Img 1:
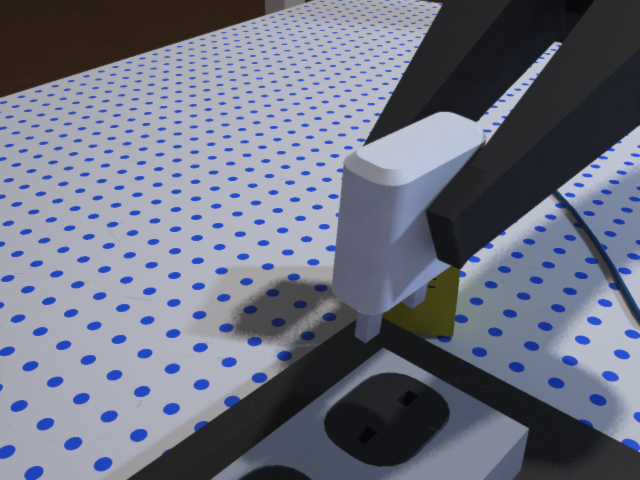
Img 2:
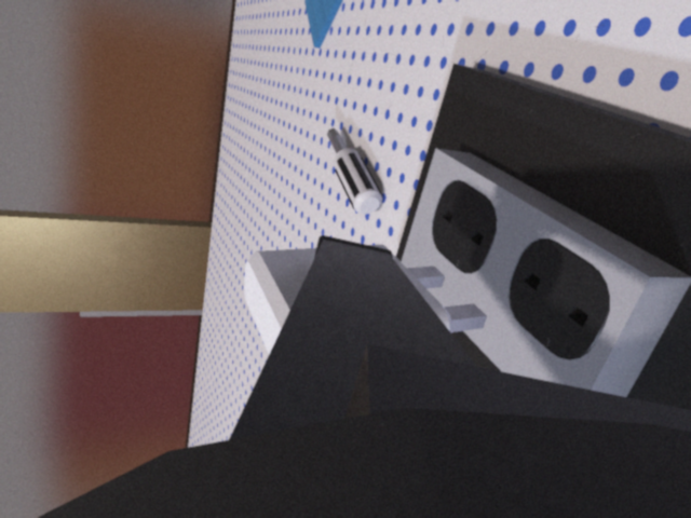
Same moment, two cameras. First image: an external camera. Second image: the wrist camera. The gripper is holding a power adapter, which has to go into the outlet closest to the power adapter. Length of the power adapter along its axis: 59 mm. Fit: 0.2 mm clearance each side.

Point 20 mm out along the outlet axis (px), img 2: (506, 297)

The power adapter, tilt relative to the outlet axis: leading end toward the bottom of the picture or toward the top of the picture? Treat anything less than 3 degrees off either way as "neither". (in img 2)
Up

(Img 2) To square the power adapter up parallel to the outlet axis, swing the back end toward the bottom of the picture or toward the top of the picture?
Up

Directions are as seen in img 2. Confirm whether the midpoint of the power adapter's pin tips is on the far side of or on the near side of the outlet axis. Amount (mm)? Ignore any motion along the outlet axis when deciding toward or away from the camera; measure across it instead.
0.6 mm to the near side

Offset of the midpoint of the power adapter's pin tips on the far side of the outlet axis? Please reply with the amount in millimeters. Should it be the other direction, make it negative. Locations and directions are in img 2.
-0.6
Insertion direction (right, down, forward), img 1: [0.01, 0.86, 0.51]
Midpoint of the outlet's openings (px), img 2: (553, 297)
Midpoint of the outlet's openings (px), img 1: (387, 415)
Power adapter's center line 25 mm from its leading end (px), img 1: (402, 249)
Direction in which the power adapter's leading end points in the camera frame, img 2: [0.92, -0.06, 0.39]
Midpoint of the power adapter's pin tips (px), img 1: (390, 318)
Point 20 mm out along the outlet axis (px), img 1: (390, 368)
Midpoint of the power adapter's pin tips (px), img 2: (458, 294)
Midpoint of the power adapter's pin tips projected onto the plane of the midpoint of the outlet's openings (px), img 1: (385, 414)
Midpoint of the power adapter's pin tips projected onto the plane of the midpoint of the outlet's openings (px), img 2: (555, 294)

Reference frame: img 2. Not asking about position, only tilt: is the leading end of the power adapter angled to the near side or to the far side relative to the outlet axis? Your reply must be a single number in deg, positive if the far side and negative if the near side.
-3

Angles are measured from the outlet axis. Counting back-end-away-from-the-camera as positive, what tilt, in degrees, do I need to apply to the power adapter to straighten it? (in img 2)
-3 degrees
